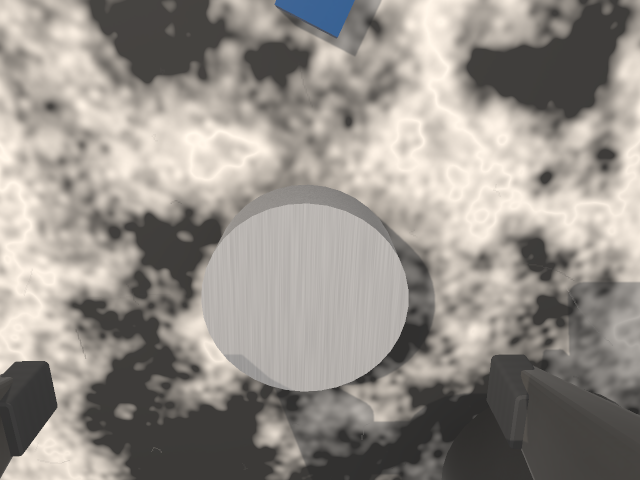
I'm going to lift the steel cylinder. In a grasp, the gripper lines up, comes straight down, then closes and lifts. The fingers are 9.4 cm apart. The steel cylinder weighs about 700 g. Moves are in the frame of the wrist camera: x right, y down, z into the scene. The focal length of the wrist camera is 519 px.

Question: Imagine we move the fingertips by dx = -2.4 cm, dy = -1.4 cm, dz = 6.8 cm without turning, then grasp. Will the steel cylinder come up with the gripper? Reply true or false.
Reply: false

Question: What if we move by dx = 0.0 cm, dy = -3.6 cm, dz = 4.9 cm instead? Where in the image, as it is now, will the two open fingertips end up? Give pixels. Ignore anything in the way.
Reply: (134, 223) and (437, 219)
